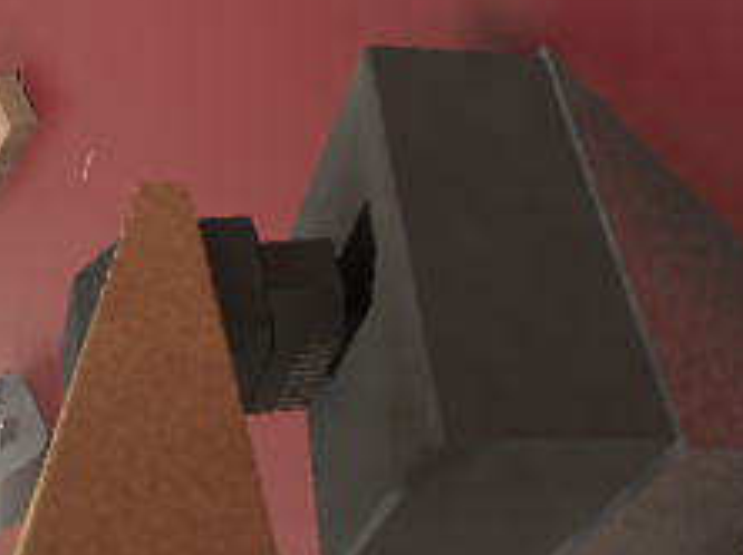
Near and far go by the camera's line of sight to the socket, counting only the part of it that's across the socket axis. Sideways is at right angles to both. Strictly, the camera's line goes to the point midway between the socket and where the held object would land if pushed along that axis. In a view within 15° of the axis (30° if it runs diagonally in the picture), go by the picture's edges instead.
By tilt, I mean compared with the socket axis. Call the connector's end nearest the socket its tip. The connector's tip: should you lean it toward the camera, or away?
toward

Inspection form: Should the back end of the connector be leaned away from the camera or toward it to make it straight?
The back end should be leaned 3° away from the camera.

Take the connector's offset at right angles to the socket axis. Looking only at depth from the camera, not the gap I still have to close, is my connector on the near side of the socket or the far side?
It's on the far side.

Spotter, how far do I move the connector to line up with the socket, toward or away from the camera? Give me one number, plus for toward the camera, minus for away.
+5 mm

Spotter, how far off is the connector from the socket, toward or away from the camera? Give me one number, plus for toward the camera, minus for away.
-5 mm

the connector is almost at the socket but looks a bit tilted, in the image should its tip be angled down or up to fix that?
its tip should be angled down.

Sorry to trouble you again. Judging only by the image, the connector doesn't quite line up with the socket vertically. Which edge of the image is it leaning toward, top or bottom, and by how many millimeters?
Bottom, 3 mm
